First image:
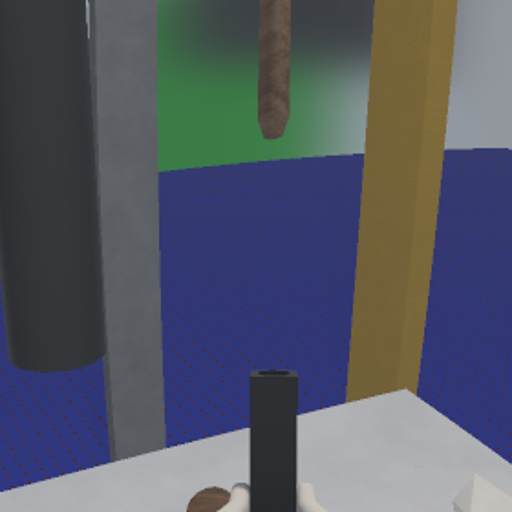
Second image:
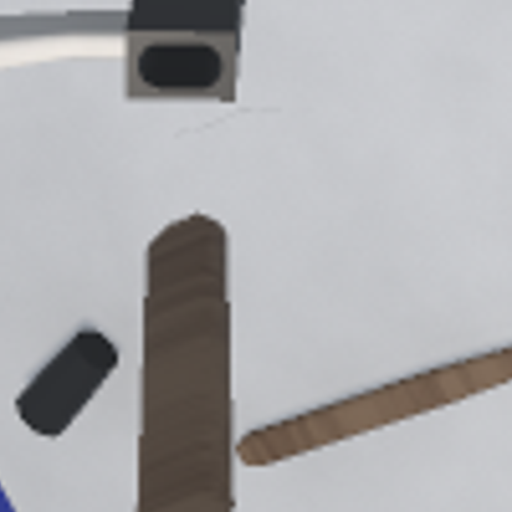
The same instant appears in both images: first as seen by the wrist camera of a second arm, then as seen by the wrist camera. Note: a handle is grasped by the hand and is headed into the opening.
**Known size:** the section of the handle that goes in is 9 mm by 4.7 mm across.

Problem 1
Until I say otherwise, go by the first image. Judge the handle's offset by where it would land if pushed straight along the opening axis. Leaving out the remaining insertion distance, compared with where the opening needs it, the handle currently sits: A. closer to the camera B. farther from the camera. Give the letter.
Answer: B

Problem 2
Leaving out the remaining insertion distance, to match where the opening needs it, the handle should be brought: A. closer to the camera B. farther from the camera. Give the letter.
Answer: A

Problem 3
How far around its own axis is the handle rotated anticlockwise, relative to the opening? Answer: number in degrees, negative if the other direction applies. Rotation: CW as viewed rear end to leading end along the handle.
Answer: 25
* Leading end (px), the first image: (273, 136)
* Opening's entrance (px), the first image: (273, 373)
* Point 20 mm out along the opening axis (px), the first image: (274, 275)
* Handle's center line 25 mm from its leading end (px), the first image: (274, 25)
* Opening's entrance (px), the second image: (180, 66)
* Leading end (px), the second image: (186, 229)
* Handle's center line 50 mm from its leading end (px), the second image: (185, 470)
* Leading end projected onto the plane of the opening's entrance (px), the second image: (208, 62)
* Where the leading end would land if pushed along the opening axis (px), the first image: (270, 371)
